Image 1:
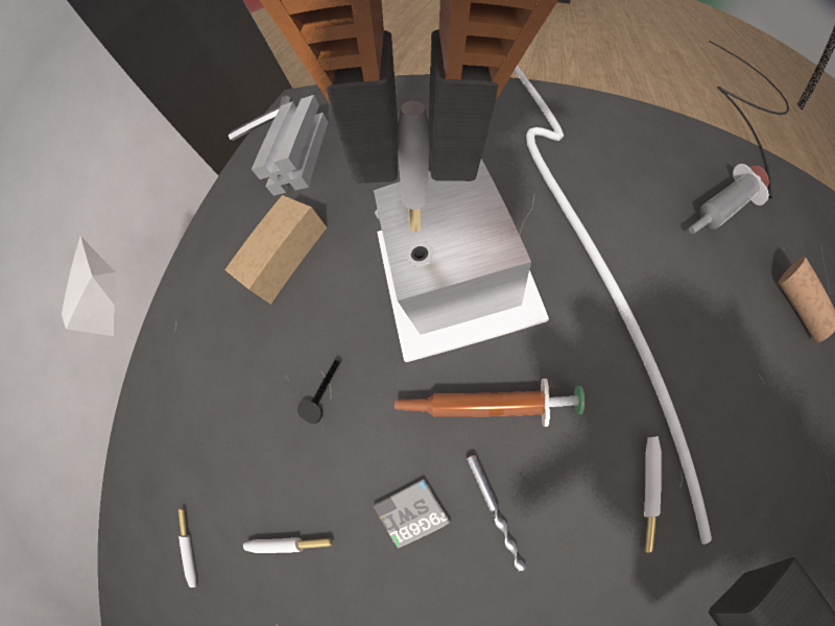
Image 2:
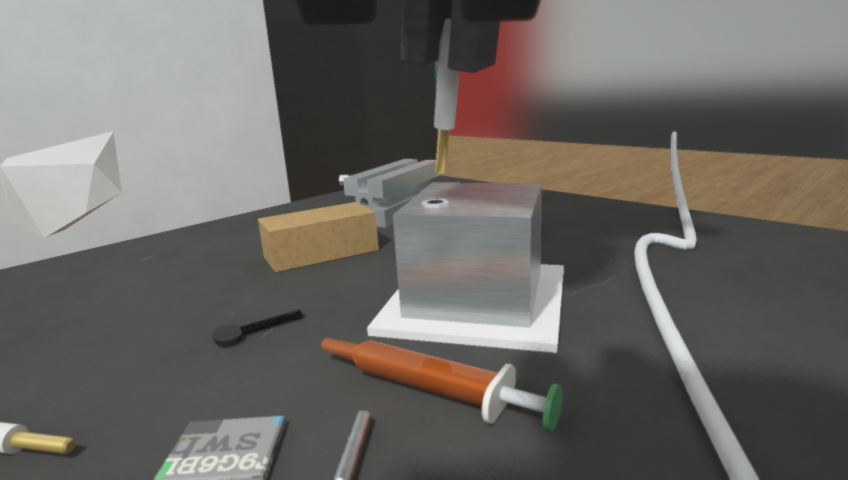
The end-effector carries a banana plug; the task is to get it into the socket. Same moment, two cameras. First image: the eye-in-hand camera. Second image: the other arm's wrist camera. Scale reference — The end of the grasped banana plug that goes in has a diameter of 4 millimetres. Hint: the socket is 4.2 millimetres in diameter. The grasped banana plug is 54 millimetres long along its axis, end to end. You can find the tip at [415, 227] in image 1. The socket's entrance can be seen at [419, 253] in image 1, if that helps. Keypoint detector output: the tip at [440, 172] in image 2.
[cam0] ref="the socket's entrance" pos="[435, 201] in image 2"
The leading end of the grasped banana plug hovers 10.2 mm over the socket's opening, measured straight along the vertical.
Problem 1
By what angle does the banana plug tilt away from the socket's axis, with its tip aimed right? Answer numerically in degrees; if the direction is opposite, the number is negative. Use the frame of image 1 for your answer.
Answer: -9
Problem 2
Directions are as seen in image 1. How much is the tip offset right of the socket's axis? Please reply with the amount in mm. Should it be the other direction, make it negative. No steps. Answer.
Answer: 1.8
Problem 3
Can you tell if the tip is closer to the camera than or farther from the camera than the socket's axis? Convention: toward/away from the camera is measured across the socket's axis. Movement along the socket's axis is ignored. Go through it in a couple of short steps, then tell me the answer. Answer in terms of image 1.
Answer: Image 1: tip at [415, 227], socket at [419, 253]
Image 2: tip at [440, 172], socket at [435, 201]
Let g be the gap along the axis, d the offset away from image 1's camera, and s the offset to the right in image 1
s ≈ 1.8 mm
In image 1 it looks 9.0 mm out along the axis: 0.54 g + 0.84 d - 0.01 s = 9.0
In image 2 it looks 10.8 mm out along the axis: 0.97 g + 0.23 d - 0.05 s = 10.8
Solving: g = 10.2 mm, d = 4.2 mm
Answer: farther
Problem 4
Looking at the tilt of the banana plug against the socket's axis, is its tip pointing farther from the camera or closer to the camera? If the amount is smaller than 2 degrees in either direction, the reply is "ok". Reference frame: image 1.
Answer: farther
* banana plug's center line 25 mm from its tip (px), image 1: [414, 185]
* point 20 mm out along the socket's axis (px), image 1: [406, 221]
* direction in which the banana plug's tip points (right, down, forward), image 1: [0.00, 0.23, 0.97]
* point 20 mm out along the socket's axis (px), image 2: [432, 148]
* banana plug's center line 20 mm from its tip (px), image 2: [444, 121]
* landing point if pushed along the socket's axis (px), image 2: [441, 199]
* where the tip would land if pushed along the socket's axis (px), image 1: [421, 243]
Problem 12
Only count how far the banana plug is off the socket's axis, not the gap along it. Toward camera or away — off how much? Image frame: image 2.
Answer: 3.7 mm away from the camera.
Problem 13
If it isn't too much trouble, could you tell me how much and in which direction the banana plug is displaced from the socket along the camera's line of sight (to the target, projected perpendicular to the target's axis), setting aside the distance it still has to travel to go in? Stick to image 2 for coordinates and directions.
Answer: 3.7 mm away from the camera
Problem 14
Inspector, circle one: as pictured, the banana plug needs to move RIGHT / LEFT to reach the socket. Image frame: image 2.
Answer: Left
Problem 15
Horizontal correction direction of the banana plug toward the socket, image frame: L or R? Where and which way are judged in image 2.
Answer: L
